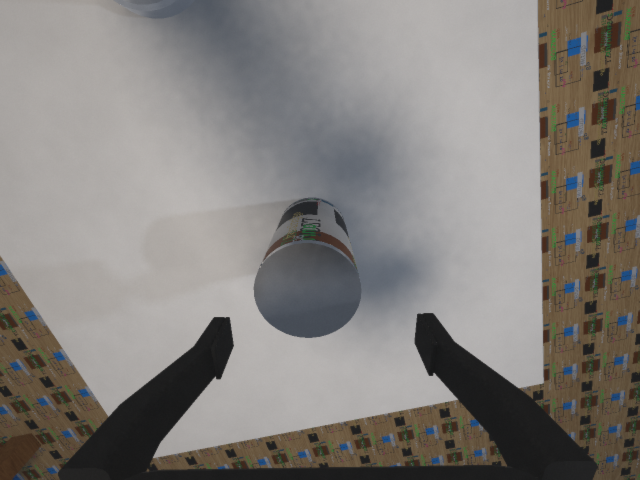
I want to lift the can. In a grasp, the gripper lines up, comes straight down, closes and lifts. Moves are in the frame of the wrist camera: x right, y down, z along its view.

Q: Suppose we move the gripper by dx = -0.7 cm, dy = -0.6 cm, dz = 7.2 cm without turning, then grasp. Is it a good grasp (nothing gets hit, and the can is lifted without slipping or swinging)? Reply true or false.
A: false

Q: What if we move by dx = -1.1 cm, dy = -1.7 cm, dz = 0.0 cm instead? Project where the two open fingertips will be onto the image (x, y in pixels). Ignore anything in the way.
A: (213, 301) and (396, 298)

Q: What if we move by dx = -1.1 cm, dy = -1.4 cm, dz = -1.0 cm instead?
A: (205, 309) and (399, 306)

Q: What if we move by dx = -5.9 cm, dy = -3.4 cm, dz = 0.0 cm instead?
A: (126, 270) and (309, 266)

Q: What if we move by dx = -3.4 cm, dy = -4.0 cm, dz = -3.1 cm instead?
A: (137, 263) and (360, 259)
